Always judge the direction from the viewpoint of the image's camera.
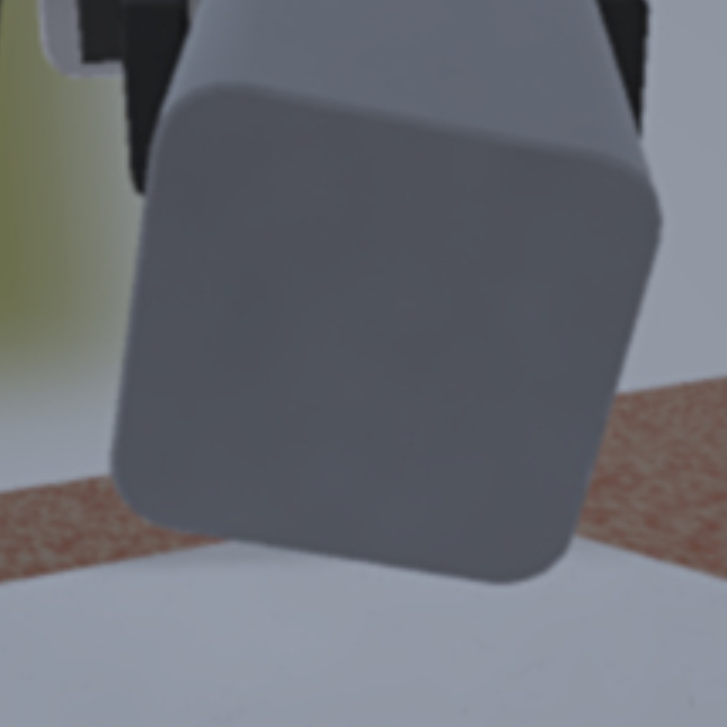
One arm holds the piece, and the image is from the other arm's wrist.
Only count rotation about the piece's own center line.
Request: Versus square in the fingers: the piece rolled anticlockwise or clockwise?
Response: Clockwise
